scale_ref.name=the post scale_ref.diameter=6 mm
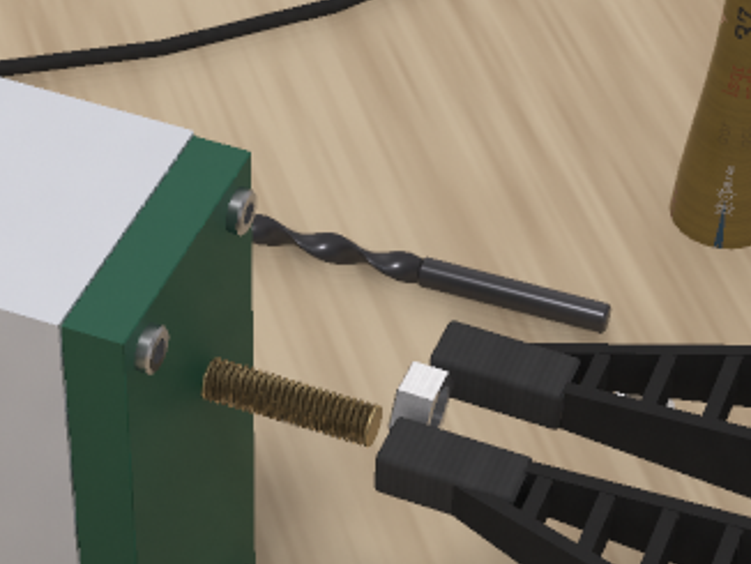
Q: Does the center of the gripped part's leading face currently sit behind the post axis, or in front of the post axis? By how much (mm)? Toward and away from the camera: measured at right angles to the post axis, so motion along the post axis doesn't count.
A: Behind, 0.3 mm
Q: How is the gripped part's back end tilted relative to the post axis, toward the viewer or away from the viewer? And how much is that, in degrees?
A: 0 degrees
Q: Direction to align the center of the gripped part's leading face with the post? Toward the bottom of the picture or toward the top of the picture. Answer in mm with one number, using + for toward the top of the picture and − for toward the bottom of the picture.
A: -4.3
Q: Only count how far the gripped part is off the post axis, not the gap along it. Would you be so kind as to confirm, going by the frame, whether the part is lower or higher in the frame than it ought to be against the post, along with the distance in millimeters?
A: Higher, 4.3 mm
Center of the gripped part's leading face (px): (402, 400)
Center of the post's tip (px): (375, 426)
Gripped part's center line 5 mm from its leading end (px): (437, 411)
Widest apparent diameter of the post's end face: 44 px
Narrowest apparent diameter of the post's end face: 10 px
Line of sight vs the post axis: 77 degrees
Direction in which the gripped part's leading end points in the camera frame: [-0.95, -0.28, 0.17]
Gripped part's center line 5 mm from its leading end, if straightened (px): (438, 410)
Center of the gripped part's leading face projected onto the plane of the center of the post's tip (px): (385, 395)
